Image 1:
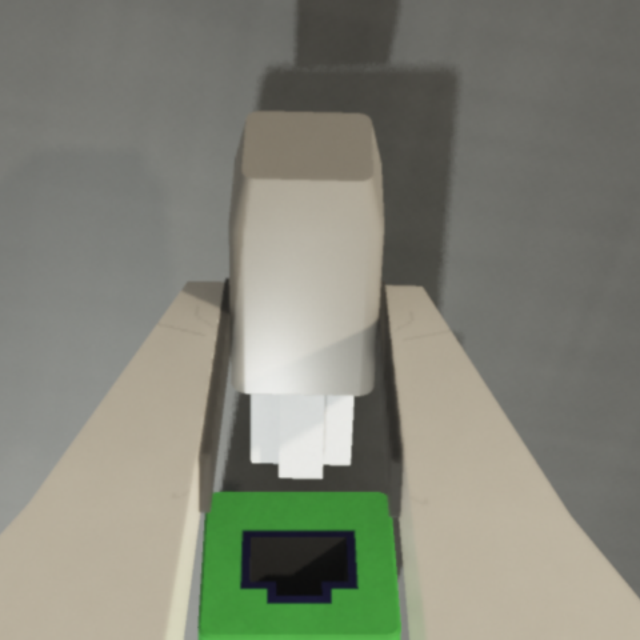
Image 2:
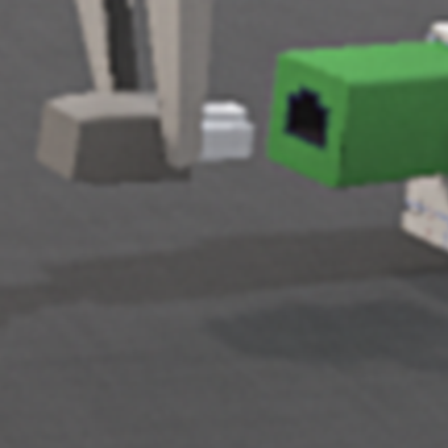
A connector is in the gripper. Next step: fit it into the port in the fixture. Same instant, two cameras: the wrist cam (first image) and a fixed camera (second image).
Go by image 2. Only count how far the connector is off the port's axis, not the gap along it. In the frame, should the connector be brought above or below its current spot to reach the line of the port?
Above
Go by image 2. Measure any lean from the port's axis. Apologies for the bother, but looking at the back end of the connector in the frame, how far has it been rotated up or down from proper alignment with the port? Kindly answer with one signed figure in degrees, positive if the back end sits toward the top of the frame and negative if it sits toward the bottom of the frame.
+3°
